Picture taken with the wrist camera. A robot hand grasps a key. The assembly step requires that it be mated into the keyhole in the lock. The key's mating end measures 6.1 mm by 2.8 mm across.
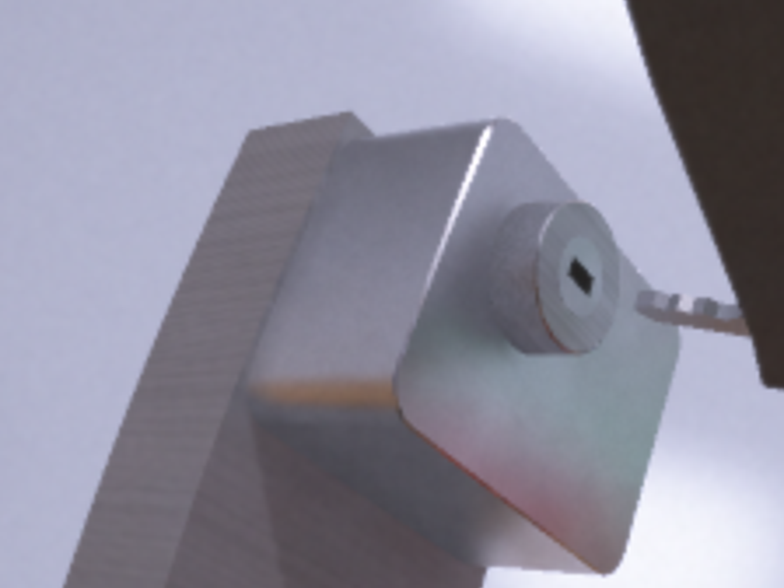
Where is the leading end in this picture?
(637, 301)
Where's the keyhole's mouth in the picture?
(580, 276)
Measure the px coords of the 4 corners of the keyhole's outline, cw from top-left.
(573, 254), (594, 278), (588, 297), (567, 274)
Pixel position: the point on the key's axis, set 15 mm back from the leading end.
(732, 316)
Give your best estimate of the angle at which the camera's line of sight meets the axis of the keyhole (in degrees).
57°
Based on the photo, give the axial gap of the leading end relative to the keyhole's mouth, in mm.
6 mm
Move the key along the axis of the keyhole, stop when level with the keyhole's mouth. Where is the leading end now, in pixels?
(603, 302)
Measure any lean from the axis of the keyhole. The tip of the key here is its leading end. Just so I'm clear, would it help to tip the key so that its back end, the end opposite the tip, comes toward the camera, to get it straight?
Yes
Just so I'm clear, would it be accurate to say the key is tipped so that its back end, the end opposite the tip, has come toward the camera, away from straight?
No
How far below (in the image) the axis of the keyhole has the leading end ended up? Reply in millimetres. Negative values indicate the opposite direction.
4
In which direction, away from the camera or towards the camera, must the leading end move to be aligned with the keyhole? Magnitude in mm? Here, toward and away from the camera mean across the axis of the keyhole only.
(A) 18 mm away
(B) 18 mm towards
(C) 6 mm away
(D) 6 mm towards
D
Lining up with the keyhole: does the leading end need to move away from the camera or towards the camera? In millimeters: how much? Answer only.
Towards, 6 mm
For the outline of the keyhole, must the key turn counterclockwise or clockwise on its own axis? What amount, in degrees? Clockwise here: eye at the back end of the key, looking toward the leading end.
Can't tell exactly from this view: probably between 13° clockwise and 25° counterclockwise. I'd look again from closer, or from another side.
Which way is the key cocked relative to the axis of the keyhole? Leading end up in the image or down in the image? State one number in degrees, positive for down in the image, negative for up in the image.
-11
